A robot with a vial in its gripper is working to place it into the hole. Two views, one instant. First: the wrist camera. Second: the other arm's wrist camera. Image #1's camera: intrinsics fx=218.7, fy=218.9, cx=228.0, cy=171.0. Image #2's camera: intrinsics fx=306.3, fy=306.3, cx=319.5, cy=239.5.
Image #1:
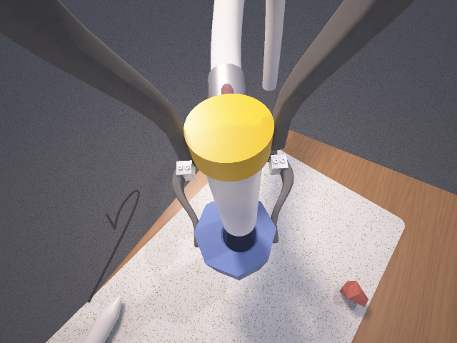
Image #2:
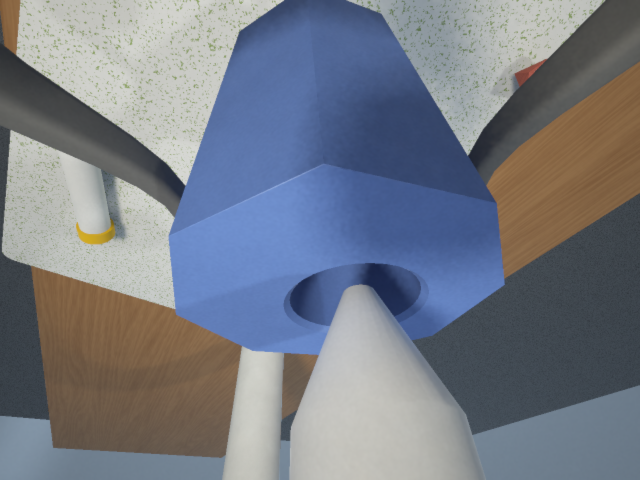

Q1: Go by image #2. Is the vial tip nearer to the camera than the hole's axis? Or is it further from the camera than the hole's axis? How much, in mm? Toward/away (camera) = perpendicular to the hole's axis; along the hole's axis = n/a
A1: 5.6 mm nearer
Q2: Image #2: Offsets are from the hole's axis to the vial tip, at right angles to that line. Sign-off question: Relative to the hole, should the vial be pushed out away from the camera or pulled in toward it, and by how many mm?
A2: Out away from the camera, 5.6 mm
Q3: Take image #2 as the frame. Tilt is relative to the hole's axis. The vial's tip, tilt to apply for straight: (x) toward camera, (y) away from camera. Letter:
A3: x
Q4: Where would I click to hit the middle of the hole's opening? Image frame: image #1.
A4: (239,234)
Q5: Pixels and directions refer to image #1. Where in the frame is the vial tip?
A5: (239,227)
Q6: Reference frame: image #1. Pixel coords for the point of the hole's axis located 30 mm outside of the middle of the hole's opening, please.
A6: (239,225)
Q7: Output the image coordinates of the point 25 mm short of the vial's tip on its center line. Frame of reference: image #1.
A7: (238,218)
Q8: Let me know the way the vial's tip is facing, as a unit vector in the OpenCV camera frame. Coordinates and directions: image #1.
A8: [0.08, 0.50, 0.86]
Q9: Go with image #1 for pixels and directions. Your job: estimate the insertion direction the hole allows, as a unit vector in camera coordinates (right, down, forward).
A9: [0.06, 0.47, 0.88]
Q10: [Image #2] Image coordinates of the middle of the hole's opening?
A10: (355,304)
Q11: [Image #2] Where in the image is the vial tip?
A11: (358,293)
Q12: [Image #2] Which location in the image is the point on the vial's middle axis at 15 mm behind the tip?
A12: (368,363)
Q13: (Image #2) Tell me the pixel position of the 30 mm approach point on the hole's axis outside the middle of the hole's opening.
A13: (377,463)
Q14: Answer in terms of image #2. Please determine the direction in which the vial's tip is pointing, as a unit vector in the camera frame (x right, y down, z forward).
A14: [-0.03, -0.74, 0.67]
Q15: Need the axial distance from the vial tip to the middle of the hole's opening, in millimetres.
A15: 0.3
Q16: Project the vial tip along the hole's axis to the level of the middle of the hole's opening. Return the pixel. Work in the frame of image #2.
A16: (358,292)
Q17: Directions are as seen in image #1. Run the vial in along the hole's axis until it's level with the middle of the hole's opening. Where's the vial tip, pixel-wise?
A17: (239,227)
